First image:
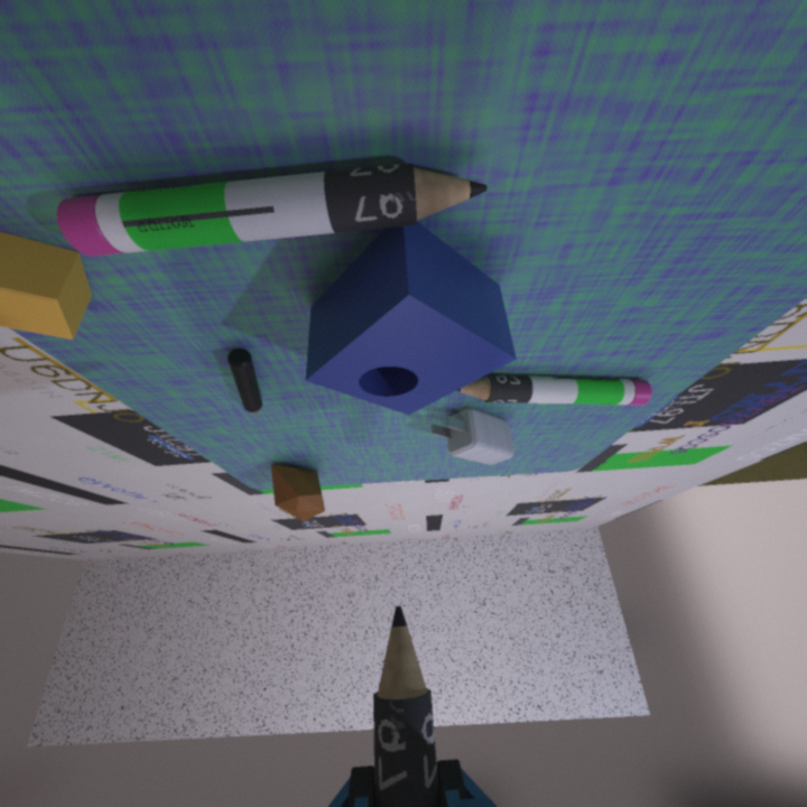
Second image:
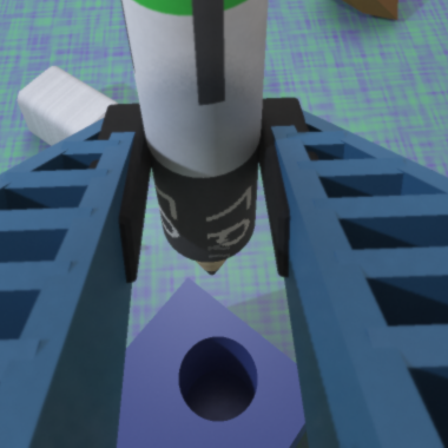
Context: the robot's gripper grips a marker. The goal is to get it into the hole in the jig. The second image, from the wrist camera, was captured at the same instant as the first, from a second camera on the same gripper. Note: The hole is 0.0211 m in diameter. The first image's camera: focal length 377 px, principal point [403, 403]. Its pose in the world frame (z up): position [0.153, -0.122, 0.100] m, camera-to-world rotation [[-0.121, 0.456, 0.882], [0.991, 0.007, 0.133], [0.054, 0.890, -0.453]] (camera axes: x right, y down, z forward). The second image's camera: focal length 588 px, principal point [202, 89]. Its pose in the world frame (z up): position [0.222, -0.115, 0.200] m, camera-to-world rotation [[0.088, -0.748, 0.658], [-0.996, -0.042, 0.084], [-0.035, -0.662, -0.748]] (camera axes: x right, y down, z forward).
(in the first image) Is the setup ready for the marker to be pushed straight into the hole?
Yes. It's lined up and straight, so guide it straight in.

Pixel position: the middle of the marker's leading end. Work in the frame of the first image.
[398, 605]

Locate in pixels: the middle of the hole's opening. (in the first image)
[388, 382]

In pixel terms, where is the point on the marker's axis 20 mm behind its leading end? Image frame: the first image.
[402, 699]

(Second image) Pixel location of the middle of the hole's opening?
[218, 377]

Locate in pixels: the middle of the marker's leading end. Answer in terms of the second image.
[211, 271]

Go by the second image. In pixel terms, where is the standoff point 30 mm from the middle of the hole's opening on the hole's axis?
[215, 338]

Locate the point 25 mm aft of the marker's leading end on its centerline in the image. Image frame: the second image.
[207, 196]

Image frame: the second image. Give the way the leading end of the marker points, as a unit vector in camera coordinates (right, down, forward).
[0.04, 0.66, 0.75]

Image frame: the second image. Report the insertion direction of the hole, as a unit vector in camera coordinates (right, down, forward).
[0.04, 0.66, 0.75]

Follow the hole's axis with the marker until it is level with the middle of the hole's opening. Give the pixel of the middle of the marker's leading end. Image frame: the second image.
[218, 384]

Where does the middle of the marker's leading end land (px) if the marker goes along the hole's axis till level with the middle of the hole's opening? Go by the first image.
[388, 379]
